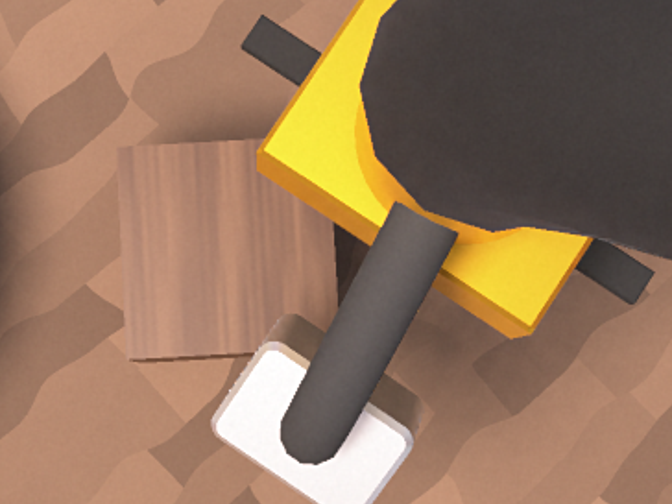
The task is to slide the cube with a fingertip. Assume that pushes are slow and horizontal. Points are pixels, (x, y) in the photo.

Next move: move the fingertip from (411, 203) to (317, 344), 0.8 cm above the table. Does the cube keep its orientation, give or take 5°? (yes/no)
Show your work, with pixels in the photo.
In the photo, it goes mostly down.
The center of mass is at (229, 254). Projected to the push's height, it's at (231, 260).
The push's line passes right of the center of mass.
Pushing down, right of the center of mass, turns it clockwise.
Answer: no
